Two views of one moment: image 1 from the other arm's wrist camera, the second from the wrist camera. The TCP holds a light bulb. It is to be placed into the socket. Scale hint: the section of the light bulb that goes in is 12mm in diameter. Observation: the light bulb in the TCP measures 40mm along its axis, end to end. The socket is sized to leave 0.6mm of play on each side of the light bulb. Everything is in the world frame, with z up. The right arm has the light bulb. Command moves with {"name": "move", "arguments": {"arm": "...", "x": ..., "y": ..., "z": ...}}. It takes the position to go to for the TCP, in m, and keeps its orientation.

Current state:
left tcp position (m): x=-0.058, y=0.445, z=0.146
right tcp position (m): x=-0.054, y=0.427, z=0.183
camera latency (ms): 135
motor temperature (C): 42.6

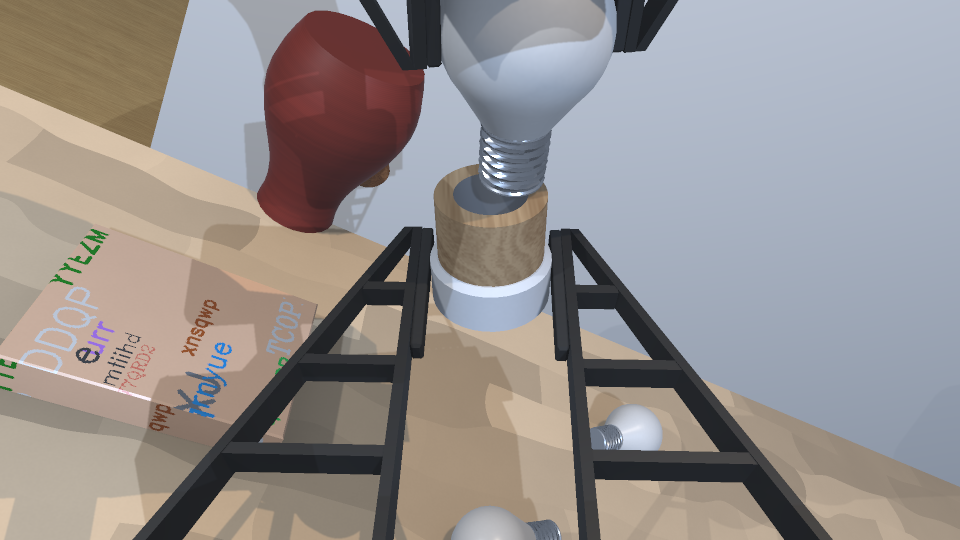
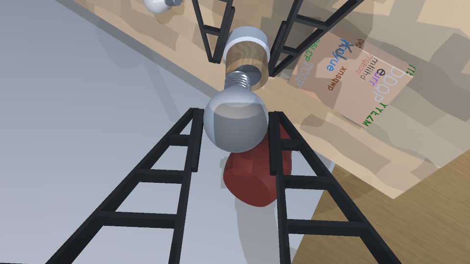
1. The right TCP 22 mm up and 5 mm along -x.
{"name": "move", "arguments": {"arm": "right", "x": -0.059, "y": 0.427, "z": 0.205}}
